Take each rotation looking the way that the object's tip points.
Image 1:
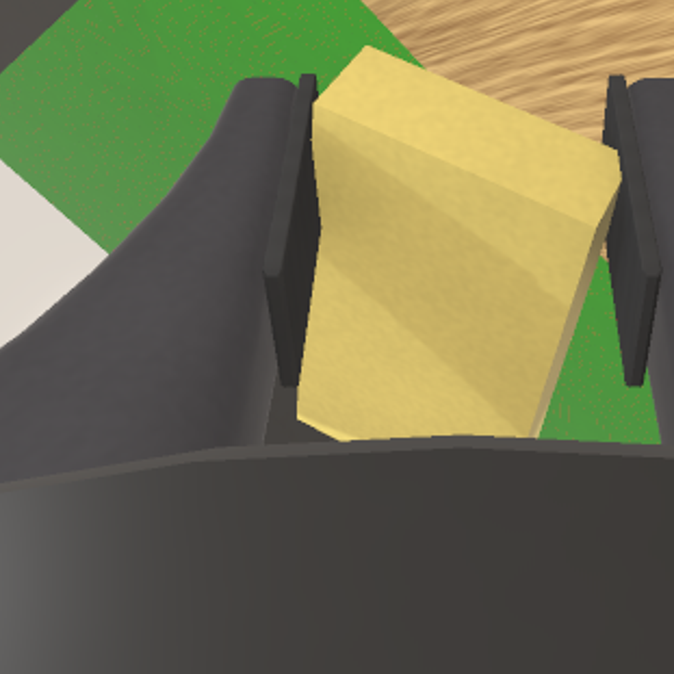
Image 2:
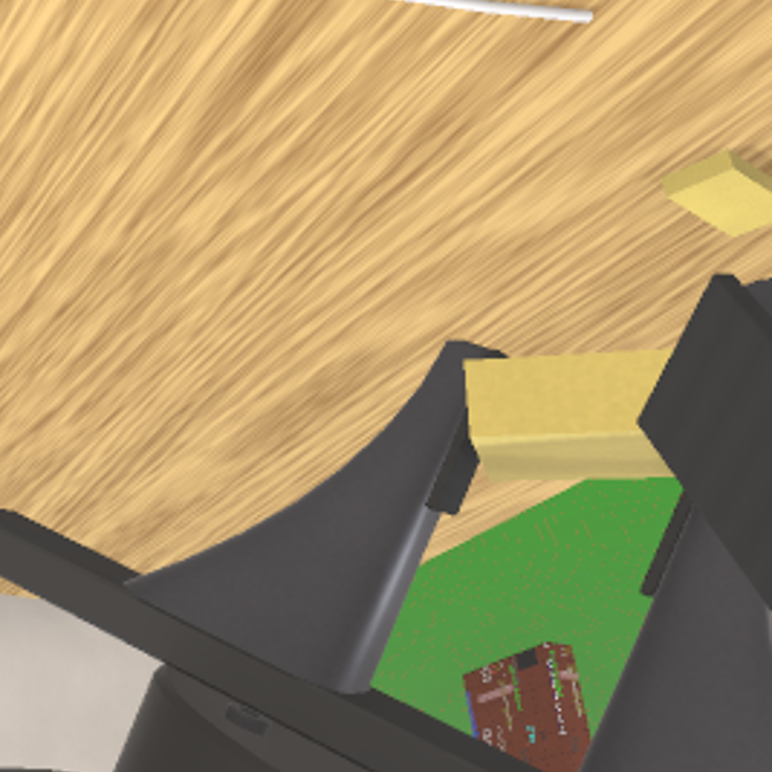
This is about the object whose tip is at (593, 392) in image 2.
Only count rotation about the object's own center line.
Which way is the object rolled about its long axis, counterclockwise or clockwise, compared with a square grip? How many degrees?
Clockwise, 25°

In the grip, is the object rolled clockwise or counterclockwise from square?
Clockwise
